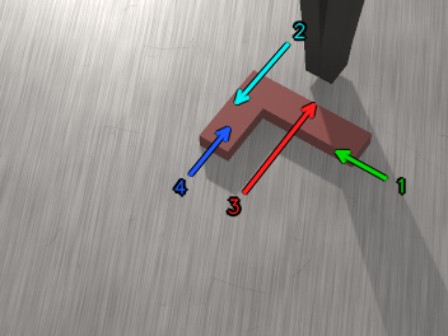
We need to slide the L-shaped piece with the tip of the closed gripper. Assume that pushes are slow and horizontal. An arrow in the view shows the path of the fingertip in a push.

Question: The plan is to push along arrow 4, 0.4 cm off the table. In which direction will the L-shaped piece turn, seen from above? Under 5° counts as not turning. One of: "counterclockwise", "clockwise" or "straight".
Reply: clockwise

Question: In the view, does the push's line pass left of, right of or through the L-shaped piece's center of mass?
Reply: Left of it

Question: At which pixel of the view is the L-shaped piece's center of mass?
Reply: [280, 120]

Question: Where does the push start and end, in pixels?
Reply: From [190, 174] to [228, 128]
